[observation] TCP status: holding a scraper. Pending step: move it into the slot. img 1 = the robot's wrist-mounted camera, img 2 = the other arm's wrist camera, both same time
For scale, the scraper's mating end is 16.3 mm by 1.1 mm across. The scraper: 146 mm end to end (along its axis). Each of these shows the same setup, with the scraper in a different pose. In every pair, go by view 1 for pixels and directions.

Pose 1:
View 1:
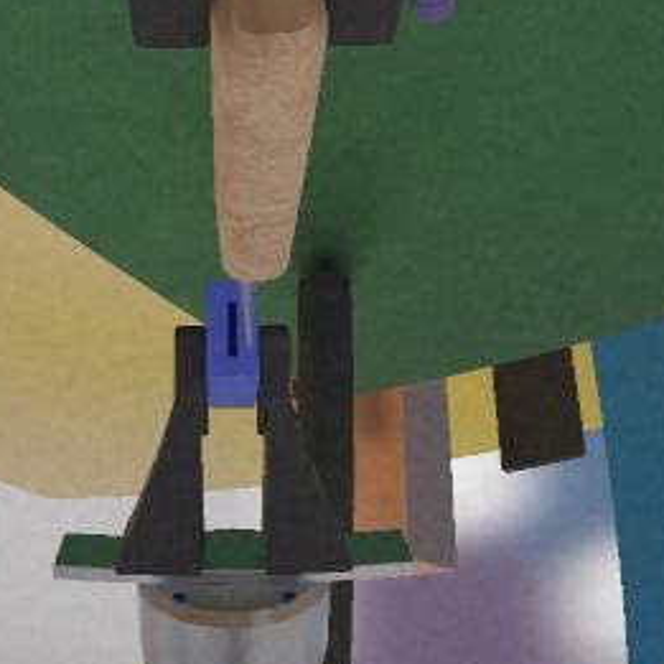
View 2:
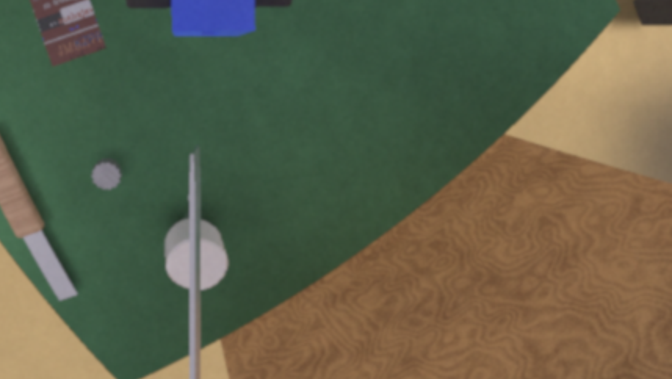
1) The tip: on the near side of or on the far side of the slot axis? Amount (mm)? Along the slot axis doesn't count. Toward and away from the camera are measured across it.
5.4 mm to the near side
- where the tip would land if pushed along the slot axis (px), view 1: [244, 344]

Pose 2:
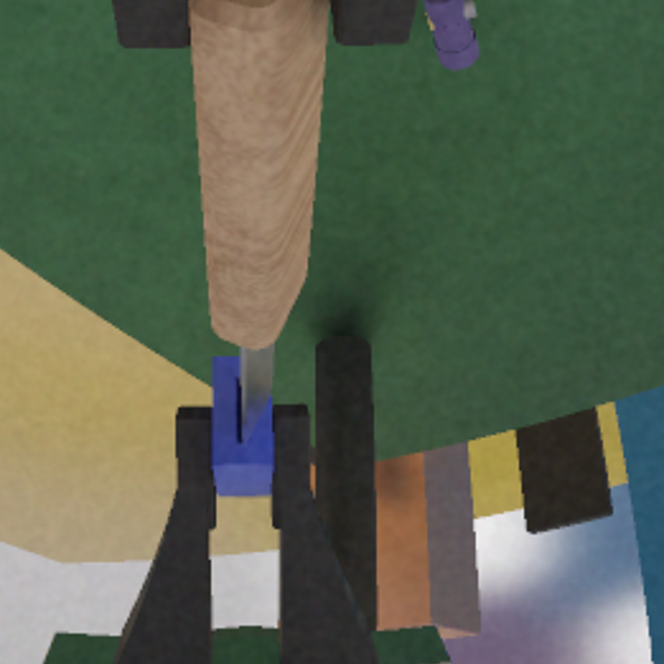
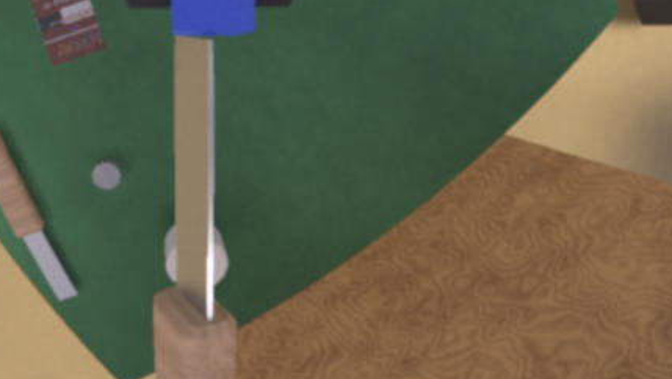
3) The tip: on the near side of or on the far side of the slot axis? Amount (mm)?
3.4 mm to the near side
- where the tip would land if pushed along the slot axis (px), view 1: [257, 421]
